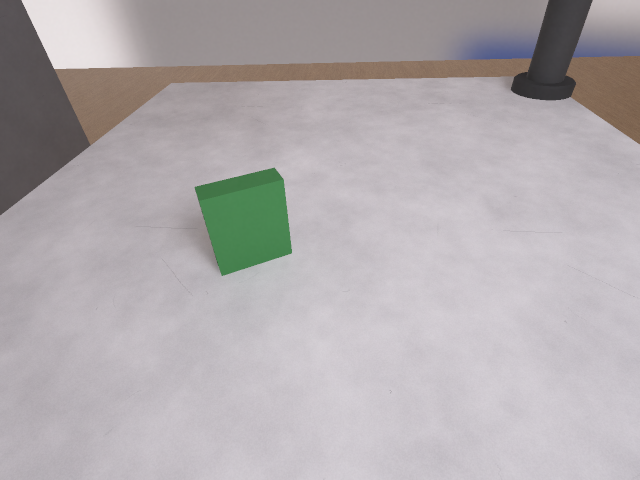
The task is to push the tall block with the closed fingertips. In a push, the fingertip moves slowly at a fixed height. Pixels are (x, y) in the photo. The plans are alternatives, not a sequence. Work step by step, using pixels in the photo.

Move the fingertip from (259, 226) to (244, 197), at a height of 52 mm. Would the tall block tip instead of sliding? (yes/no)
Center of mass: (247, 223)
The push is 52 mm up, and the edge of the base is 10 mm past the center of mass.
Tipping takes table friction over about 0.2, and most tables have more.
Answer: yes

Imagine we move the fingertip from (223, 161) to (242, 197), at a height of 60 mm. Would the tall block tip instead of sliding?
Center of mass: (247, 223)
The push is 60 mm up, and the edge of the base is 10 mm past the center of mass.
Tipping takes table friction over about 0.2, and most tables have more.
Answer: Yes
